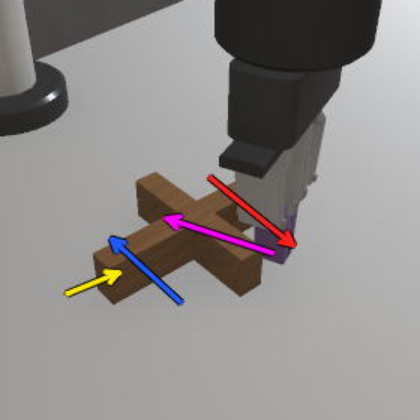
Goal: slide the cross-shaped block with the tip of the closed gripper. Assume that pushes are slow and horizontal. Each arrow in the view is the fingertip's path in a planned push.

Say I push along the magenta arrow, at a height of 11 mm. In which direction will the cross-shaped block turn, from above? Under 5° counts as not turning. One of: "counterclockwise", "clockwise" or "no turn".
counterclockwise
